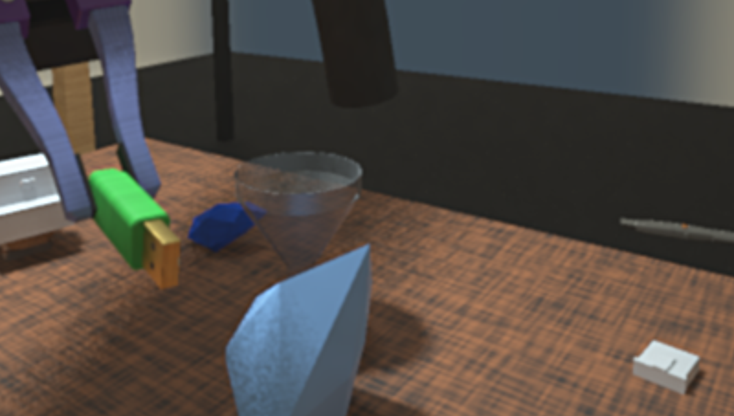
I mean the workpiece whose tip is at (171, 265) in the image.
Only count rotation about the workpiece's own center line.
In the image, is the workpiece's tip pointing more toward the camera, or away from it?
Toward
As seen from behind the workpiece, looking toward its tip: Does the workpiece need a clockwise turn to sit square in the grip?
Yes
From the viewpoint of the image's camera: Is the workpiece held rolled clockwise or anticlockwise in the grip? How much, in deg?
8° clockwise
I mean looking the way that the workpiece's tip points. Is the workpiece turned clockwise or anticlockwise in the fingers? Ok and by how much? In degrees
8° anticlockwise
